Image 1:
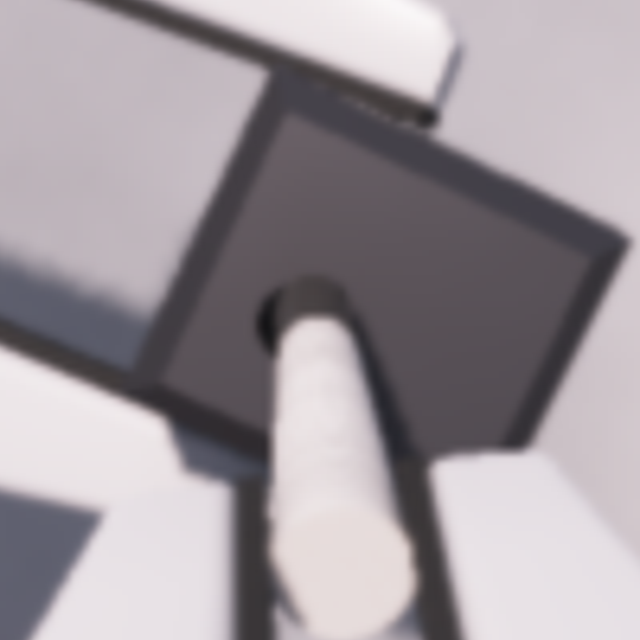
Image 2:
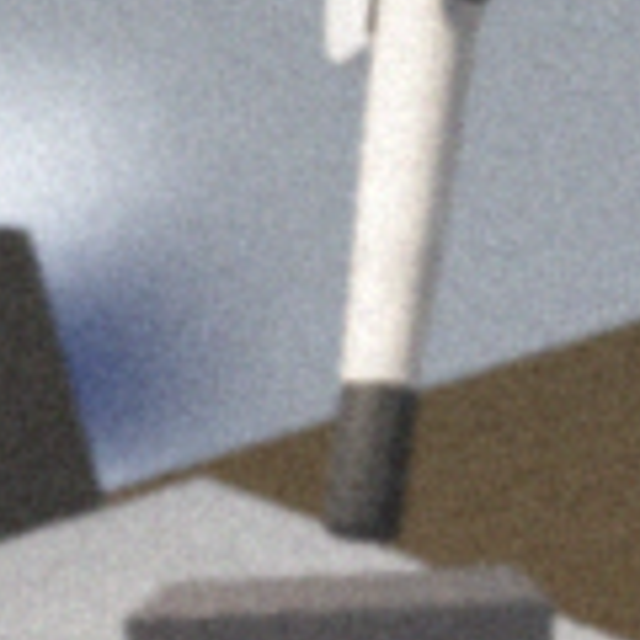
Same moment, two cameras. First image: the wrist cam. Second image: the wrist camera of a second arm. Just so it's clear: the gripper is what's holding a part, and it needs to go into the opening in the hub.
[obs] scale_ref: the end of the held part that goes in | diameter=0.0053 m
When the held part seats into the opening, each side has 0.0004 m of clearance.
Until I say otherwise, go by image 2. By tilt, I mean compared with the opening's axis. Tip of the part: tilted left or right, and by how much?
Left by 10°
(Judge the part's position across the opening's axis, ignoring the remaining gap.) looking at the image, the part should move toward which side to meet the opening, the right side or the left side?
the right side
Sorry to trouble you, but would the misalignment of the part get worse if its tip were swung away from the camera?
No
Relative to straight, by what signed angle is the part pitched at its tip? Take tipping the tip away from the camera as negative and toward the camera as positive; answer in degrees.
+7°
